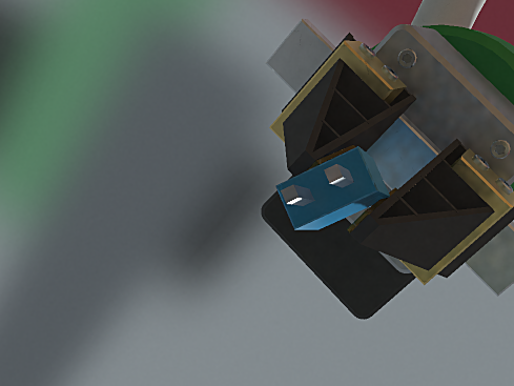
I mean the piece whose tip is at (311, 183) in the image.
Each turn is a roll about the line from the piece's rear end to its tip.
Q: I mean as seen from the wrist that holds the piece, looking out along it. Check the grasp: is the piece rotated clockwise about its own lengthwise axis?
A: no
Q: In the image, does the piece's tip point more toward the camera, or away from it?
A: toward
